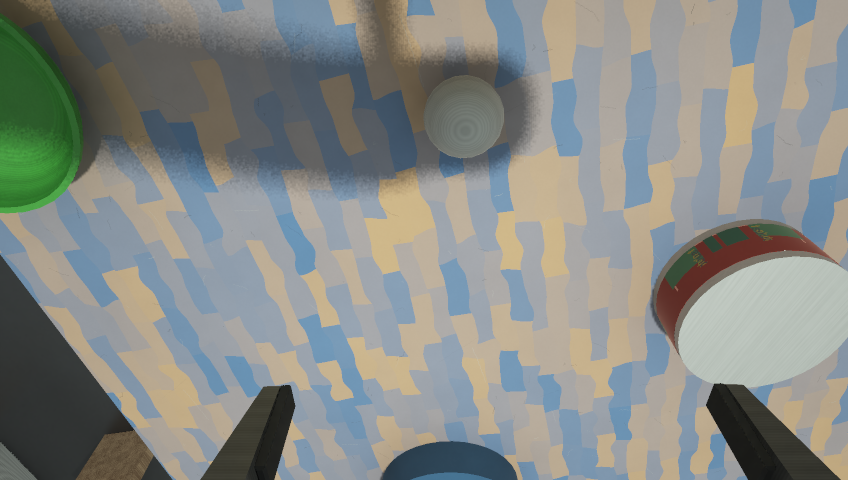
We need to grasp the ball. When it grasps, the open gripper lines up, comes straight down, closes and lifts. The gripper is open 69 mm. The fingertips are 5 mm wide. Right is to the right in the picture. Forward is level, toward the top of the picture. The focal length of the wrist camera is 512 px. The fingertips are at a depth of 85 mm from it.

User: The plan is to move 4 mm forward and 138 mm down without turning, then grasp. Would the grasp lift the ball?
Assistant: No.
